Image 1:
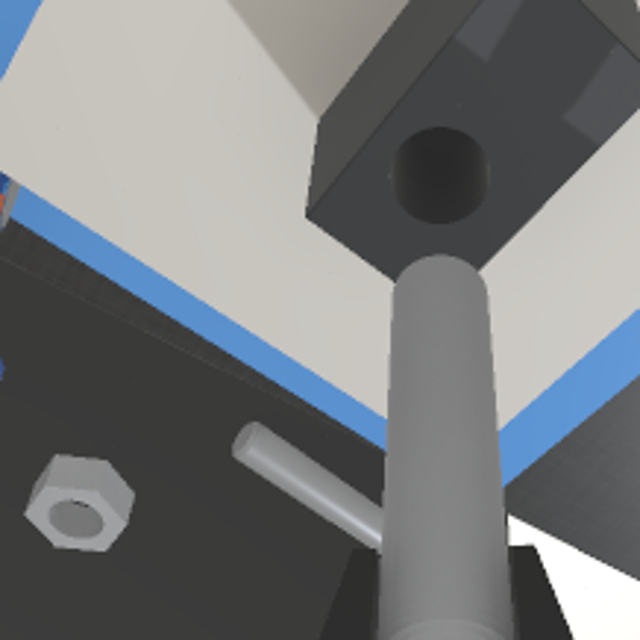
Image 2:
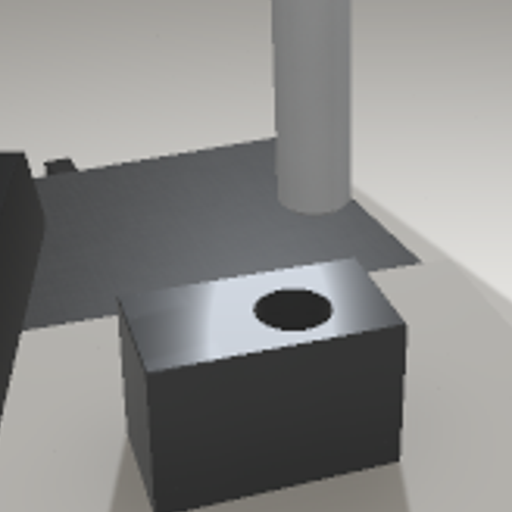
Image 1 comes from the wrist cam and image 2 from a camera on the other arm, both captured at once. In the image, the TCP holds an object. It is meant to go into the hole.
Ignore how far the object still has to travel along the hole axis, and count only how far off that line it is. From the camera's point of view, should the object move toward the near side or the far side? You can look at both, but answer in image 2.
Toward the near side.

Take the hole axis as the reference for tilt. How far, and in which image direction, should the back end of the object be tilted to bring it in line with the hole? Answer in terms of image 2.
2° to the right

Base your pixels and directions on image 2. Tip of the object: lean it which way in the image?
Left

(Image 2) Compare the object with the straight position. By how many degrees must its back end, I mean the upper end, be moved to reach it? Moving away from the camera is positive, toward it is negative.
+3°

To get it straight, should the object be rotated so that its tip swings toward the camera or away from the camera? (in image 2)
Toward the camera

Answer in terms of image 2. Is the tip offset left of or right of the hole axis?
Right

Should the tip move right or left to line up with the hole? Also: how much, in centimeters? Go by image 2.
Left, 0.5 cm

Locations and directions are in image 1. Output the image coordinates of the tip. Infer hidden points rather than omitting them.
(440,294)

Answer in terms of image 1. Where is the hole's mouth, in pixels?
(440,177)

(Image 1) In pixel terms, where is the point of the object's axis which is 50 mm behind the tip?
(442,460)

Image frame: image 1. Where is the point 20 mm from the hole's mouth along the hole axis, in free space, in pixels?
(441,230)

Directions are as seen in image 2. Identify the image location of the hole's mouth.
(293,309)

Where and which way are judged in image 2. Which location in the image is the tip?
(314,202)

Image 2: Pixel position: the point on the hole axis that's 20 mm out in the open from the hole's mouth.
(293,240)

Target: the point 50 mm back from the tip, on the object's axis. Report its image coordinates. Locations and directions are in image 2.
(311,11)

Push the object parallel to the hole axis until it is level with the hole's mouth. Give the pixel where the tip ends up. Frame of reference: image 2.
(313,292)

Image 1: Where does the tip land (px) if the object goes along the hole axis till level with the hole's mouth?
(439,221)
